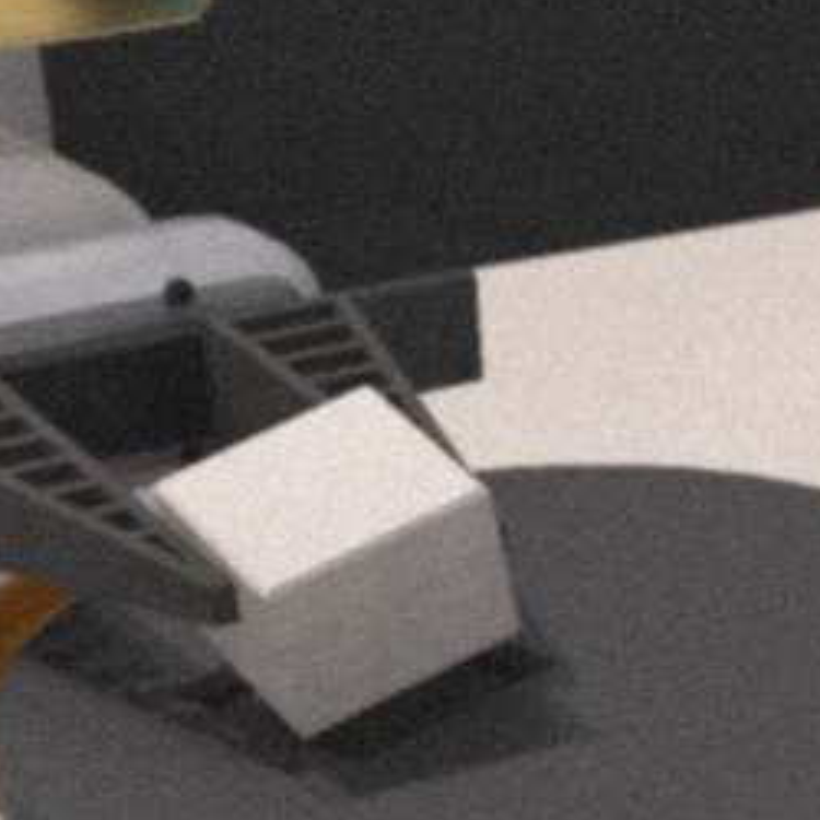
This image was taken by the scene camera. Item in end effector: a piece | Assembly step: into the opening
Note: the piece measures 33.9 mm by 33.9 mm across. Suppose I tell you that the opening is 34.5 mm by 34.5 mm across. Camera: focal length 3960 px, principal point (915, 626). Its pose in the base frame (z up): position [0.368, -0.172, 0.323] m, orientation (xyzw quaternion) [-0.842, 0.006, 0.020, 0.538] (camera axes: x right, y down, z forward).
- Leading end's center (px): (355, 631)
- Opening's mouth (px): (365, 676)
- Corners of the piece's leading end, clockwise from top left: (200, 627), (400, 531), (513, 634), (307, 737)
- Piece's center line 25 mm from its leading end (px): (318, 486)
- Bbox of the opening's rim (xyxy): [188, 604, 541, 754]
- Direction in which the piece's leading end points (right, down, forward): [0.11, 0.78, 0.62]
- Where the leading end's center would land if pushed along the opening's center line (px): (360, 674)
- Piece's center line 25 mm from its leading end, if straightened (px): (337, 464)
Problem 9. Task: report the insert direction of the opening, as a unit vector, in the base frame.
[0.00, 0.00, -1.00]
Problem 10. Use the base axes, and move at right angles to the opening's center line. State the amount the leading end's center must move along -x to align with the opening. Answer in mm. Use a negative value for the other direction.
-1
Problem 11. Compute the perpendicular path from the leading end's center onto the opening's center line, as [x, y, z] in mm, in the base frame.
[0.9, -0.7, 0.0]
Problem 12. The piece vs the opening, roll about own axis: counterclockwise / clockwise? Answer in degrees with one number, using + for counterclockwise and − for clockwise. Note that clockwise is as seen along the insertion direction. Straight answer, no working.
-16.8
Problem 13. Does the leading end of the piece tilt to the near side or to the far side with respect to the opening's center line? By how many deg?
Far side, 12.6 degrees
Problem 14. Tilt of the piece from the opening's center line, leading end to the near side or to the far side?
Far side
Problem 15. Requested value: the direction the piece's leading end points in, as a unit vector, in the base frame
[0.07, 0.23, -0.97]
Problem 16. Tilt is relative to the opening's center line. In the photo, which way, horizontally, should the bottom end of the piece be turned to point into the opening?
Left
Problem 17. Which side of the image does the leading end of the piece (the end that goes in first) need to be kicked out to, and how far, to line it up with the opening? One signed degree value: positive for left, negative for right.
6.4°
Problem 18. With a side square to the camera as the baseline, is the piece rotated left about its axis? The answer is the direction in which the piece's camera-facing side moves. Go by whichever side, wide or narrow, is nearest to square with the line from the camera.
No
